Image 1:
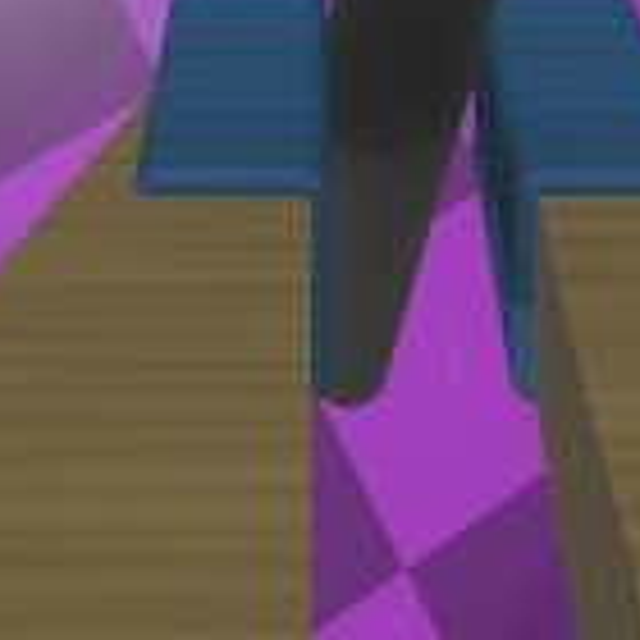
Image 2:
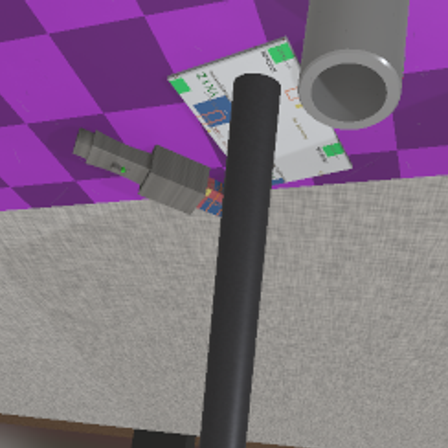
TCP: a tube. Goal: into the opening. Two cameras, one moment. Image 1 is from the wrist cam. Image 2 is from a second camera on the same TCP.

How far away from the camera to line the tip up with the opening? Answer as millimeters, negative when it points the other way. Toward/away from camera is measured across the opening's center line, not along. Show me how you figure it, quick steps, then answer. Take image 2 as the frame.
Tip at [257, 85], opening at [348, 94]
Gap along the axis ≈ 2.3 mm
Pushed straight in, it lands at [258, 75]
Its miss has a component of 6.6 px toward the camera
Scale that way ≈ 4.26 px/mm
Offset = 6.6 / 4.26 = 1.5 mm
=> 1.5
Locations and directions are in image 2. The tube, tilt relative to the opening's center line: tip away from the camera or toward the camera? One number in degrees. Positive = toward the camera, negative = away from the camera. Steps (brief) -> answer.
If it were straight, the tube would be seen about 47° from end-on
It's seen about 64° from end-on
Its back end leans 64 - 47 = 17° away from the camera, so its tip points toward the camera
=> 17
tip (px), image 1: [348, 362]
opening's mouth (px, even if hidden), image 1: [190, 377]
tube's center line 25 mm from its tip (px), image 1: [356, 314]
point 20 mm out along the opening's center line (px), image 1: [196, 406]
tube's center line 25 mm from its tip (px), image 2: [243, 224]
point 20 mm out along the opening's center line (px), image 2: [337, 187]
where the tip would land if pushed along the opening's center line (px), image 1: [345, 360]
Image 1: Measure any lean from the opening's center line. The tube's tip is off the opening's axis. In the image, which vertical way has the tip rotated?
Down
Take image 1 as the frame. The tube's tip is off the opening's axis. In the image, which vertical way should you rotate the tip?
Up
